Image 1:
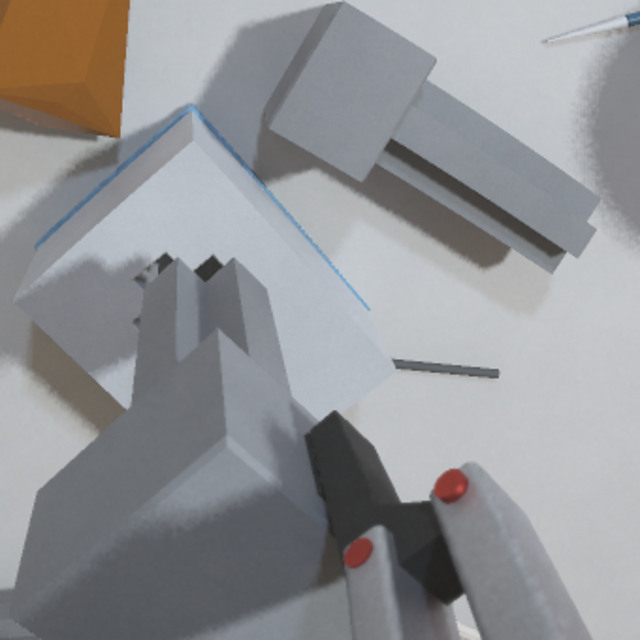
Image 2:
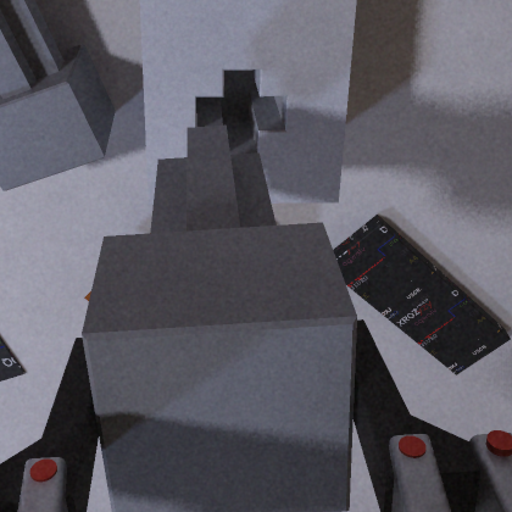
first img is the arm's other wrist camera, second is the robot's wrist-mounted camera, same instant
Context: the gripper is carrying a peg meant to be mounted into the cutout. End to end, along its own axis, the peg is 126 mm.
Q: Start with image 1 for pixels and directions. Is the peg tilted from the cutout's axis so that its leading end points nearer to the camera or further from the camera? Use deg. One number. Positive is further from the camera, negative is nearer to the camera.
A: 0

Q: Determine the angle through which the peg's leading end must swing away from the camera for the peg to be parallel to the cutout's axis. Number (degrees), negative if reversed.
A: 0

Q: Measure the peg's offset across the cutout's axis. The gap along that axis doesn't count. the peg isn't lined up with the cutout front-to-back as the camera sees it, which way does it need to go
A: back, away from the camera

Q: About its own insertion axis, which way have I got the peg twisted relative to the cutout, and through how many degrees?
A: Counterclockwise, through 3 degrees.
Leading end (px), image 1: (205, 313)
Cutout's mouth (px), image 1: (185, 304)
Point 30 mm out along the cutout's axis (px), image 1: (186, 342)
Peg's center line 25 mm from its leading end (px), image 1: (207, 351)
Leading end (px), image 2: (209, 173)
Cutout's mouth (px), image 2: (241, 114)
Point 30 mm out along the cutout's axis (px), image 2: (246, 140)
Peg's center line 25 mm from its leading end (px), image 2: (211, 204)
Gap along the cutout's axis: 42.6 mm
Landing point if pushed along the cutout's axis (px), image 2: (207, 131)
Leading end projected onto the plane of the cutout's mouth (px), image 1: (202, 263)

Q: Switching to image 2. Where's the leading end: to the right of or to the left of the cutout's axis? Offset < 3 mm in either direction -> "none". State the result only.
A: Left

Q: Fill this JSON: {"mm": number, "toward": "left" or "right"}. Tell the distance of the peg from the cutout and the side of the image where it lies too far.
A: {"mm": 14.6, "toward": "left"}
